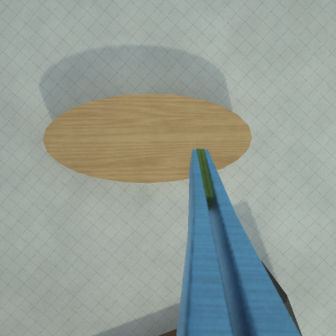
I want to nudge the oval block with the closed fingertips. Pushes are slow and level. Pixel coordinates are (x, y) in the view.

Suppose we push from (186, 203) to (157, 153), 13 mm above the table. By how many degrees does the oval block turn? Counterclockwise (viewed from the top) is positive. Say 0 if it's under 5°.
0
